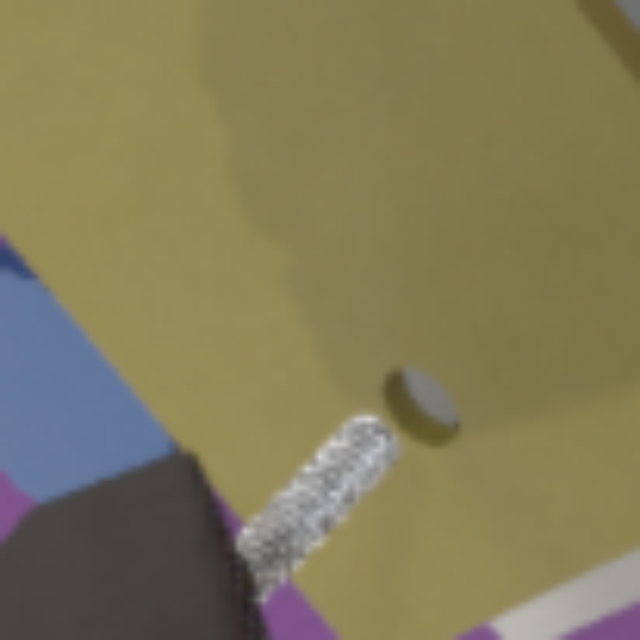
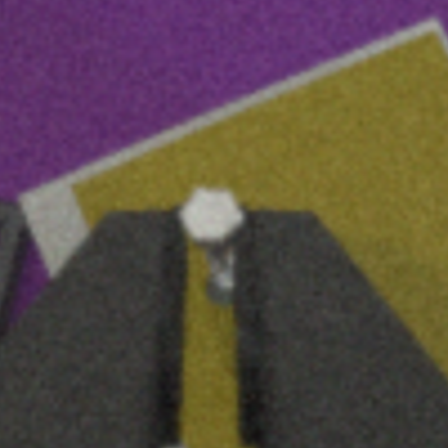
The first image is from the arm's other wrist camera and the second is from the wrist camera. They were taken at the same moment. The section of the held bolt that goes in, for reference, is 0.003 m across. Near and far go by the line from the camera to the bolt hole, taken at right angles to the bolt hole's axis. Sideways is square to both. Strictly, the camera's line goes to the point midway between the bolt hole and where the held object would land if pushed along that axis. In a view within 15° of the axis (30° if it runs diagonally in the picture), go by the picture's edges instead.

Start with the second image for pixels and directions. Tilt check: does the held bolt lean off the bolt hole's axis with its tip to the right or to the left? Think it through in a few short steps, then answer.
Tip at (227, 277)
20 mm back along its center line: (212, 224)
If it were straight, that would be at (224, 224)
The difference has a component of 11.2 px to the left
At about 11.22 px/mm, that's 11.2 / 11.22 = 1.0 mm
Its tail end leans asin(1.0 / 20) = 3° that way, so its tip points to the right
So: Right
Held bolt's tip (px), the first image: (376, 437)
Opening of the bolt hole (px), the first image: (420, 407)
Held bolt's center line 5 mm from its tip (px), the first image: (316, 499)
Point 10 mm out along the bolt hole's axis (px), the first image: (297, 523)
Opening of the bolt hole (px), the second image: (224, 286)
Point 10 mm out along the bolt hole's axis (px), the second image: (223, 263)
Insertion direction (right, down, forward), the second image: [0.03, 0.27, 0.96]
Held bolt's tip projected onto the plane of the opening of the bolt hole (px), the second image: (227, 284)
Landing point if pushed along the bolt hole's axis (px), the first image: (415, 401)
